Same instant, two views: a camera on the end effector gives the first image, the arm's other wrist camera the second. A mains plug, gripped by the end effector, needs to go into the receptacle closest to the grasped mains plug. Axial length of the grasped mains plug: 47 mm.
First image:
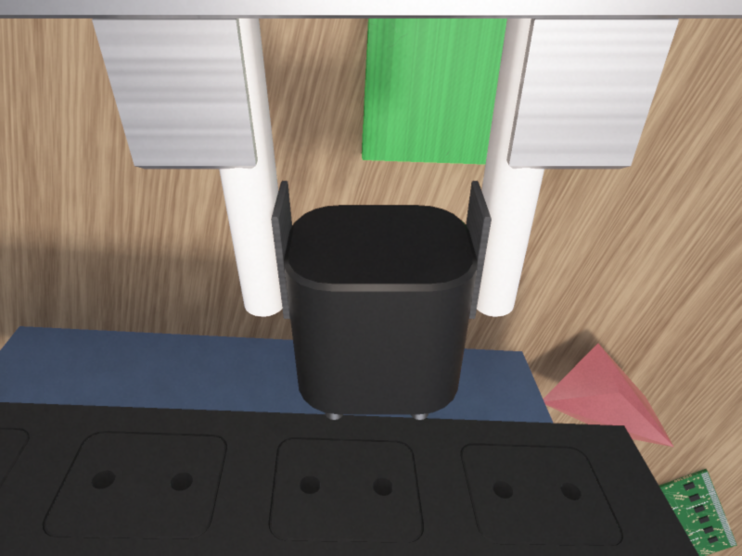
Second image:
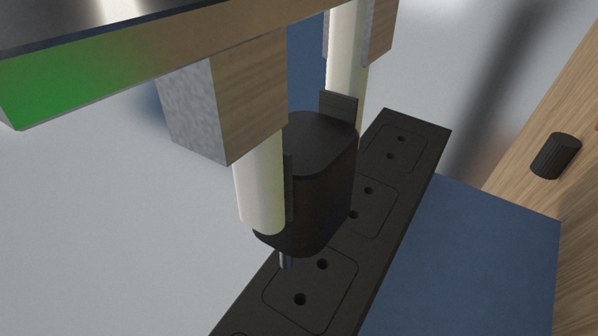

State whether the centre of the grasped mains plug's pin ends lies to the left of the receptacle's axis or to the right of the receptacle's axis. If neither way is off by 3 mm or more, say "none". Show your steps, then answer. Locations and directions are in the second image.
Leading end at [301, 246], receptacle at [311, 280]
Gap along the axis ≈ 30.6 mm
Pushed straight in, it lands at [300, 285]
Its miss has a component of 11.0 px to the left
Scale that way ≈ 2.33 px/mm
Offset = 11.0 / 2.33 = 4.7 mm
Answer: left

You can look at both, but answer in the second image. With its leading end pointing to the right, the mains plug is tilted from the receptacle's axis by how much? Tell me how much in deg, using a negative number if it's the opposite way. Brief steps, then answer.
Leading end at [301, 246]
30 mm back along its center line: [302, 184]
If it were straight, that would be at [303, 193]
The difference has a component of 2.2 px to the left
At about 3.29 px/mm, that's 2.2 / 3.29 = 0.7 mm
Its tail end leans asin(0.7 / 30) = 1° that way, so its leading end points to the right
Answer: 1

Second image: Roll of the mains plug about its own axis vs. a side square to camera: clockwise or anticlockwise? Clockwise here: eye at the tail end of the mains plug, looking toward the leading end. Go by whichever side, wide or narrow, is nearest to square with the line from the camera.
clockwise

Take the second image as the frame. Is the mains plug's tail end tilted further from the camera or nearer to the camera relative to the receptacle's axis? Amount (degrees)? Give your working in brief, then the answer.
Leading end at [301, 246]
30 mm back along its center line: [302, 184]
If it were straight, that would be at [303, 193]
The difference has a component of 9.8 px further from the camera
At about 2.49 px/mm, that's 9.8 / 2.49 = 3.9 mm
Its tail end leans asin(3.9 / 30) = 7° that way, so its leading end points nearer to the camera
Answer: further, 7 degrees

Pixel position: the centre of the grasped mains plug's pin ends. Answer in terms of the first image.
[376, 413]

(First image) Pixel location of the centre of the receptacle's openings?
[346, 485]

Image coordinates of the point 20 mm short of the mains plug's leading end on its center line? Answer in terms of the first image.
[377, 350]

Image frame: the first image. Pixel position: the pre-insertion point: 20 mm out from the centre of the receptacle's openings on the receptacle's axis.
[353, 433]

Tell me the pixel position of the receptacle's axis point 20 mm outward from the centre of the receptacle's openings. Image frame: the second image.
[313, 257]

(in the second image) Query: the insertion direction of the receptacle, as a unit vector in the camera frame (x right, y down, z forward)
[-0.01, 0.70, 0.71]

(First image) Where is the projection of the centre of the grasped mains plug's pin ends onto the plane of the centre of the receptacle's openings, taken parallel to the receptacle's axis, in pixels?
[363, 496]
